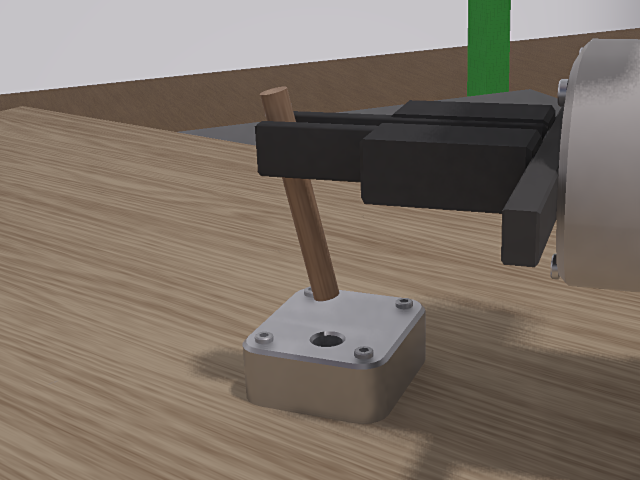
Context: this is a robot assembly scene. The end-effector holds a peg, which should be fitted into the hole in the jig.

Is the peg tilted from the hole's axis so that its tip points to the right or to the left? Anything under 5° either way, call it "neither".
right
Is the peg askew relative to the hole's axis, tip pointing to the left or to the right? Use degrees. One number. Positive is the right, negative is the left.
11
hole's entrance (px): [327, 339]
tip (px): [326, 295]
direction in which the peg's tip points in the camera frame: [0.24, 0.92, 0.32]
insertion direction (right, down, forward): [0.04, 0.94, 0.34]
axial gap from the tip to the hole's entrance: 11.3 mm
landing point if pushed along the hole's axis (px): [328, 339]
